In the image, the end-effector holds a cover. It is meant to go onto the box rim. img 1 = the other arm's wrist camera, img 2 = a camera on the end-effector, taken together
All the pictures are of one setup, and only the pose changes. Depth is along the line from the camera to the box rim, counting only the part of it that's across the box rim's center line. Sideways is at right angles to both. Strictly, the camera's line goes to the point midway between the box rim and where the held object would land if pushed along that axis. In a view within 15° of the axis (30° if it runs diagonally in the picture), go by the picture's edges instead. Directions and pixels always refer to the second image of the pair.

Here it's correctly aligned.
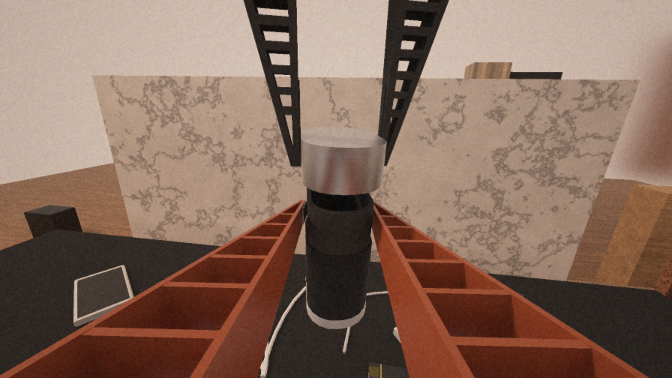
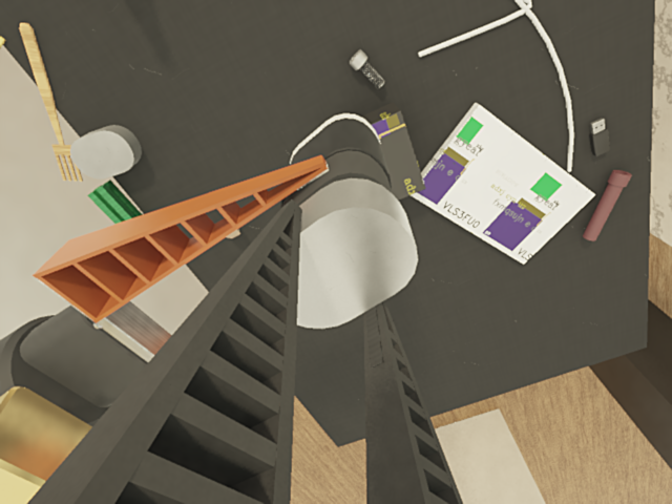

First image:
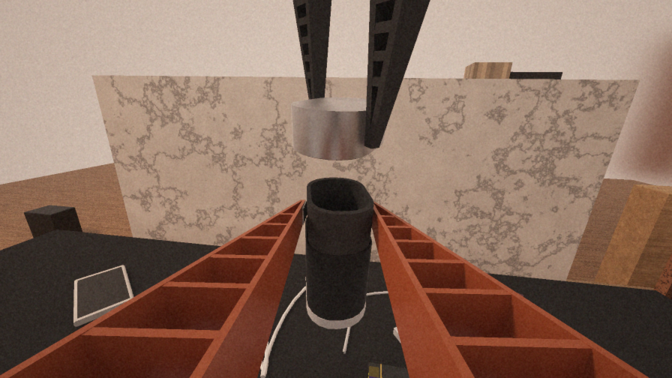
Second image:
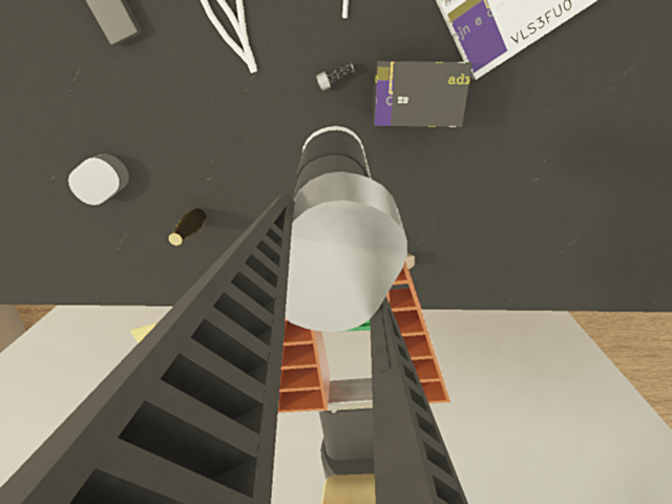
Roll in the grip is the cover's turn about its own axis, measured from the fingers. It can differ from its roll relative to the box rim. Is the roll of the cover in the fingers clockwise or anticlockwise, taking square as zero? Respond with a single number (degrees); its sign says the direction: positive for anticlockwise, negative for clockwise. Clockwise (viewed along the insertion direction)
30

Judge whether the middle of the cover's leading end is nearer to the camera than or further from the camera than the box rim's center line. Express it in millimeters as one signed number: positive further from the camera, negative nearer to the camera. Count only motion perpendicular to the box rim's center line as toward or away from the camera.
-7.3

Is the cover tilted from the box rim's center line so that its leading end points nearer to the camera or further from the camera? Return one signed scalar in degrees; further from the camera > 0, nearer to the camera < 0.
-4

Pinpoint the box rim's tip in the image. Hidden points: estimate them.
[337, 225]

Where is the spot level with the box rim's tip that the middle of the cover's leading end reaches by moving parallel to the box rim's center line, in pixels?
[335, 211]

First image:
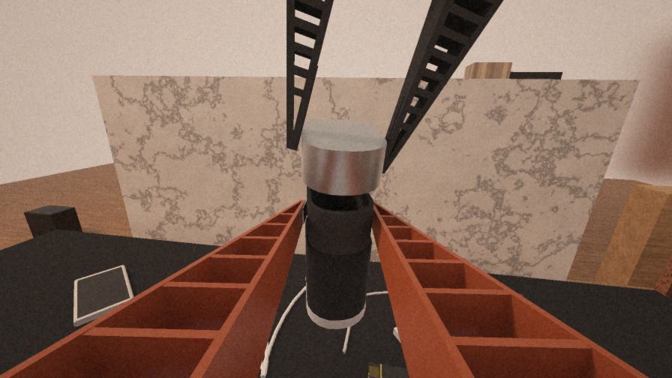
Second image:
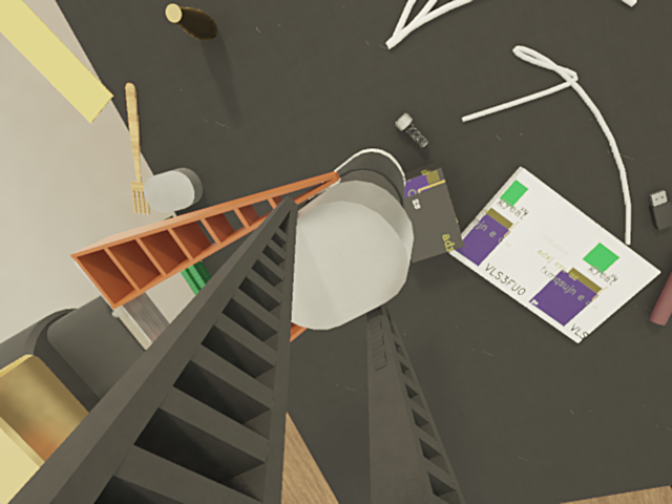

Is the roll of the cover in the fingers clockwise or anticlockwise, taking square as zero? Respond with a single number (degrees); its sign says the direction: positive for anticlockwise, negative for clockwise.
2

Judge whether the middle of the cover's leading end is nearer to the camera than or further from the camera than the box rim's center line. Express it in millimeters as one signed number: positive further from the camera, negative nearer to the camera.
-2.0

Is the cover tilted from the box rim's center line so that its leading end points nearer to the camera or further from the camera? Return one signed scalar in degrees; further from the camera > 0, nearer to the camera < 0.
-6

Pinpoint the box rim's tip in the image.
[341, 235]

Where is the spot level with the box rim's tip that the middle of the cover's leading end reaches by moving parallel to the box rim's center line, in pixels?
[345, 232]

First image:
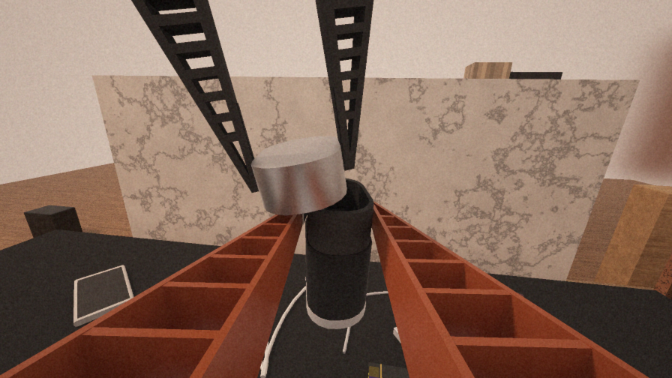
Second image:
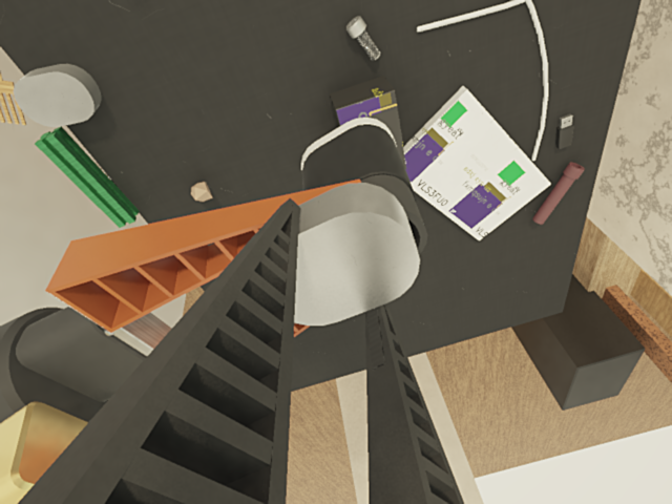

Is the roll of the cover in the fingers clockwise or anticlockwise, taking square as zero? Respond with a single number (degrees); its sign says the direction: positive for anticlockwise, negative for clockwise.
-12

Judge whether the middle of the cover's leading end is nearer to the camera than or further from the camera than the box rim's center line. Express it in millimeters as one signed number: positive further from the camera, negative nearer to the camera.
-14.6

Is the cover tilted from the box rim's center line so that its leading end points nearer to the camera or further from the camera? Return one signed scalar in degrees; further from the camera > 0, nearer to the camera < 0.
10

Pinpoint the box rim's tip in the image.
[367, 251]

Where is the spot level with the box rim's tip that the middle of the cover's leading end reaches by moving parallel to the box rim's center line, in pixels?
[334, 231]

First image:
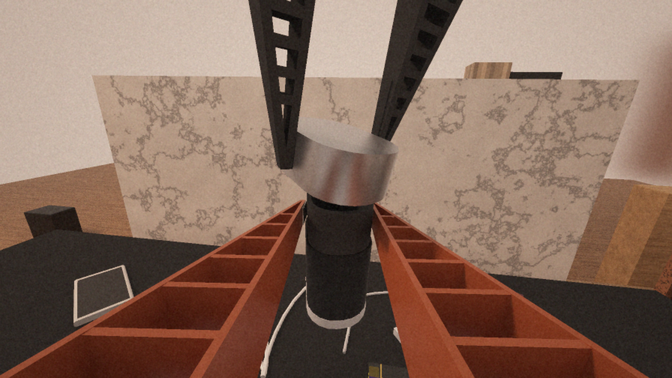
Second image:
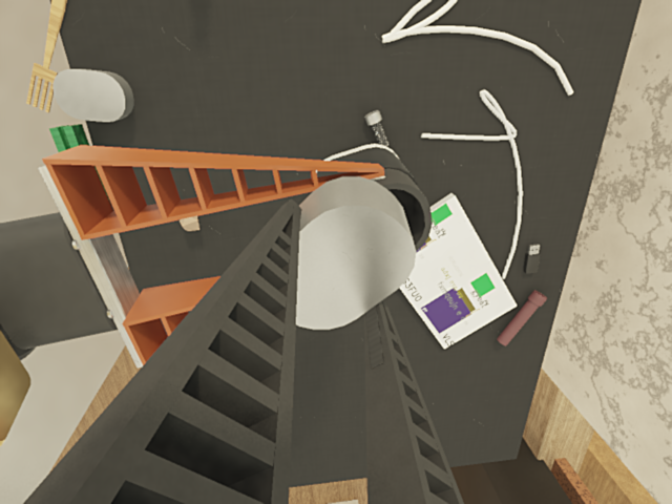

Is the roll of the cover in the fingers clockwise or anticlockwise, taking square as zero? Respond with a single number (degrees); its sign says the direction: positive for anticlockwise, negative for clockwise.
6

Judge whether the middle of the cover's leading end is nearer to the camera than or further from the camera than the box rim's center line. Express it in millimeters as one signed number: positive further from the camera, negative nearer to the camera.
-5.3

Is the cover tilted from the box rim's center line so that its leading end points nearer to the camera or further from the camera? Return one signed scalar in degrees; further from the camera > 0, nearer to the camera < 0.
-8

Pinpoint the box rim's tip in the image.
[372, 229]

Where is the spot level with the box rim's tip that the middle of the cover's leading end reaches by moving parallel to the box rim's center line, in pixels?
[334, 225]
